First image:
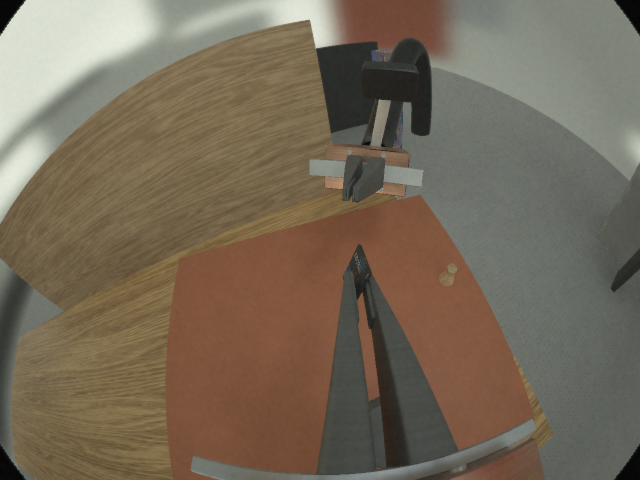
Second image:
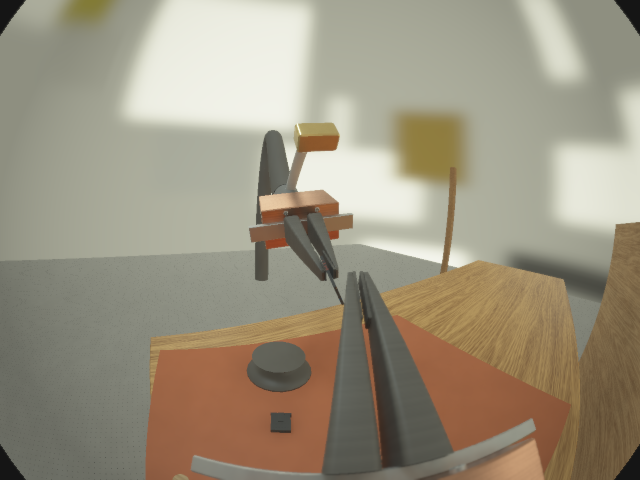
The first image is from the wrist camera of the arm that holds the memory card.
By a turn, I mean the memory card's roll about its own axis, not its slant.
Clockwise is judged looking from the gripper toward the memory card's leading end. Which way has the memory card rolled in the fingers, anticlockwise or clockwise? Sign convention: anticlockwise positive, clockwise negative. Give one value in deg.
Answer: -20
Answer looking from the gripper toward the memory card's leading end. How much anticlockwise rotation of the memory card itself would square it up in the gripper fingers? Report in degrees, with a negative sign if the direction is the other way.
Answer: 20
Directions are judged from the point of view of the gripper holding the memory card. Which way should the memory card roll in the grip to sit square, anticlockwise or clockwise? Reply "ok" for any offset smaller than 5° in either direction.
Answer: Anticlockwise
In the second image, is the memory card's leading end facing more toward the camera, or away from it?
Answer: Toward
